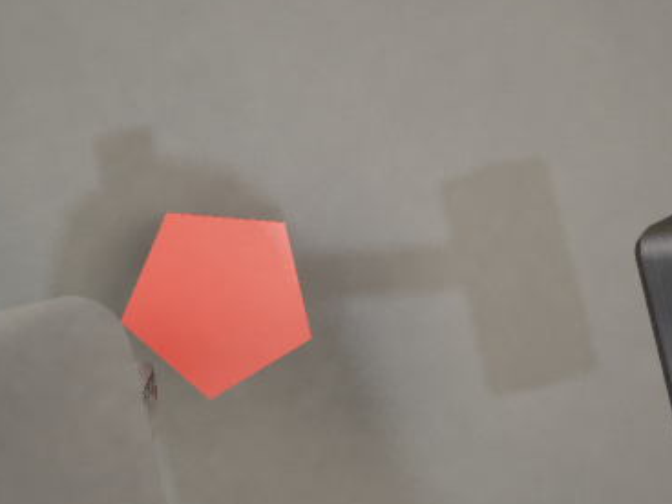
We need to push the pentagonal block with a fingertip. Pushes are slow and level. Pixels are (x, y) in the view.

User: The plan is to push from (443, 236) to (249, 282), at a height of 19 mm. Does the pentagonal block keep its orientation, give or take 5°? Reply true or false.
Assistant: true

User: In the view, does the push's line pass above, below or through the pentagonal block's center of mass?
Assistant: Through it

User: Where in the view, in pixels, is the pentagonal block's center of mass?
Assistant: (221, 288)
